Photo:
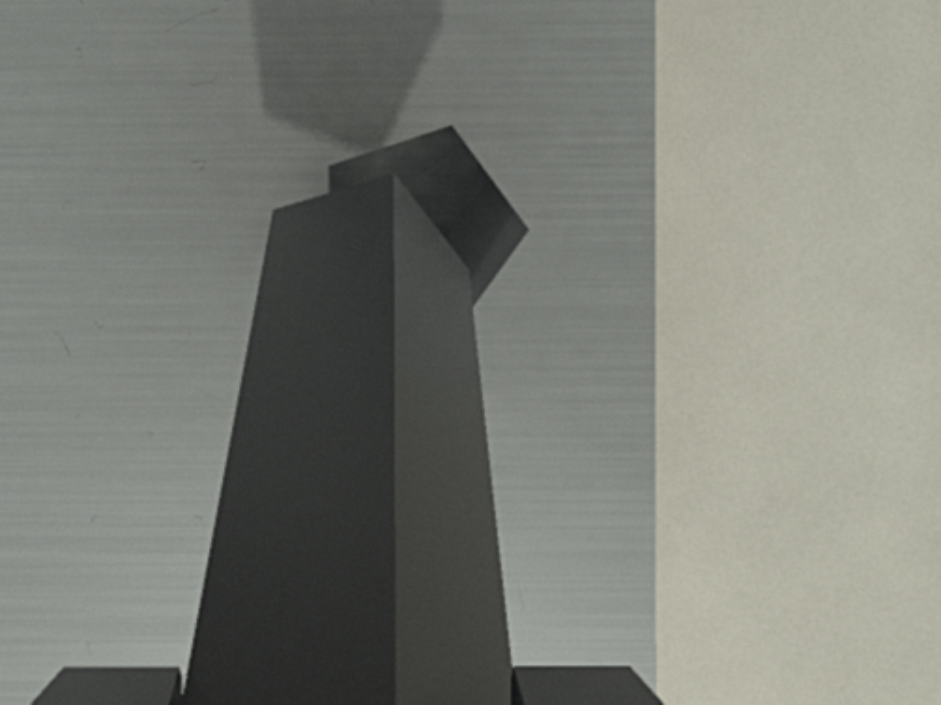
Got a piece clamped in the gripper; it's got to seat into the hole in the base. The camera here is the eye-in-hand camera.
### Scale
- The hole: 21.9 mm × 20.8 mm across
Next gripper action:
Swing the piece's back end 13° up in the image, pivoting on its leading end. Move the piece 6.1 mm right and 1.5 mm up in the image. Then push it straight in.
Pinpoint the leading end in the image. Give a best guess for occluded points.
(360, 268)
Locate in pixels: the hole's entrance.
(418, 230)
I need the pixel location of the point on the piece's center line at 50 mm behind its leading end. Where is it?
(346, 602)
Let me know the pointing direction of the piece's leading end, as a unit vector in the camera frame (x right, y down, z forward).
[0.05, -0.26, 0.96]
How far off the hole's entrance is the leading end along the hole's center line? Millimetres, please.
Unclear when looking along the axis: about 7 to 24 mm. A look from the side would help.
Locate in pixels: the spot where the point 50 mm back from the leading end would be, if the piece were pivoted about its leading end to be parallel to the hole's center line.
(370, 433)
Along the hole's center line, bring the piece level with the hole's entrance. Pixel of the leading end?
(359, 244)
